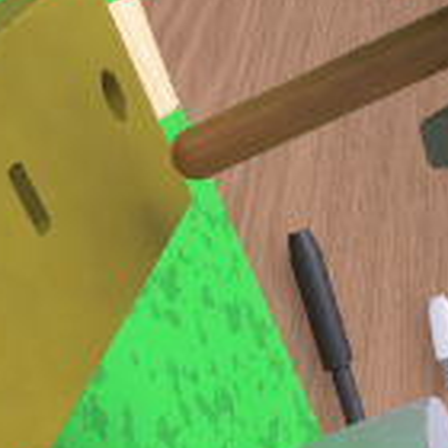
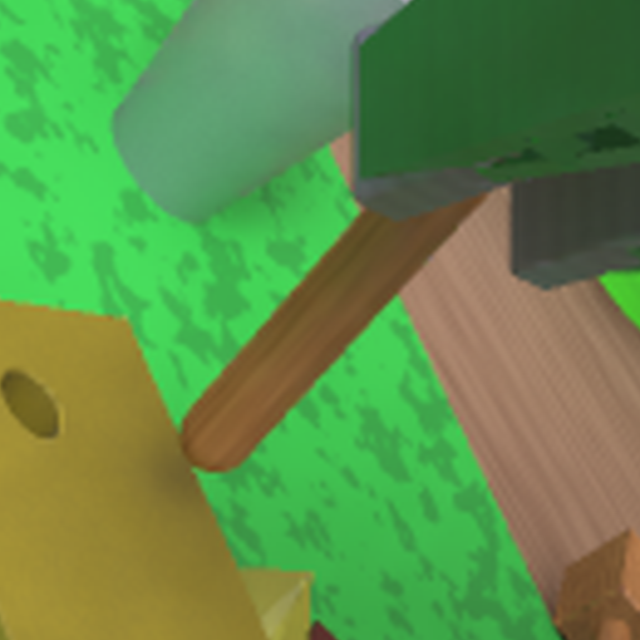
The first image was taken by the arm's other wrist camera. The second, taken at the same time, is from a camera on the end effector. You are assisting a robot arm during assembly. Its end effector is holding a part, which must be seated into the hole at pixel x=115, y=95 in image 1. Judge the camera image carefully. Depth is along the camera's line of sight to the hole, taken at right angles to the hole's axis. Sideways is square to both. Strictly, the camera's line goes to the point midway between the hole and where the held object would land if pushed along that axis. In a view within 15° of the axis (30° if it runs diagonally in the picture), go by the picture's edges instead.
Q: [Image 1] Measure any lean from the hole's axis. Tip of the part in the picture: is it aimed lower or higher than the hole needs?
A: lower
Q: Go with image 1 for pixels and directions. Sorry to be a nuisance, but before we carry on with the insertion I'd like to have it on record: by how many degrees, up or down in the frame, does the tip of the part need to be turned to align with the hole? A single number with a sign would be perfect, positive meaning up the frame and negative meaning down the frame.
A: +4°
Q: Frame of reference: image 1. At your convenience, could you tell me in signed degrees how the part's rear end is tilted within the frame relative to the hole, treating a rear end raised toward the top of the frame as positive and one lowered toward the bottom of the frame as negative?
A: +4°
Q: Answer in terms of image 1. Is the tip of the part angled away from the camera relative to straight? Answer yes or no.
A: no
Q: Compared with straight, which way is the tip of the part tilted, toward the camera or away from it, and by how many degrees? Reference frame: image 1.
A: Toward the camera, 8°
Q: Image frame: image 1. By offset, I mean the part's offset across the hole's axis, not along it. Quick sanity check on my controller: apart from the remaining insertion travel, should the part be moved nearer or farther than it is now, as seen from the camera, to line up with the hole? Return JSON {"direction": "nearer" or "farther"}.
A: {"direction": "farther"}
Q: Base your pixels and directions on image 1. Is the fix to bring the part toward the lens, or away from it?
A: Away from the lens, 7.7 mm.
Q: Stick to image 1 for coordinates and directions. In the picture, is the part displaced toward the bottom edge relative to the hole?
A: Yes
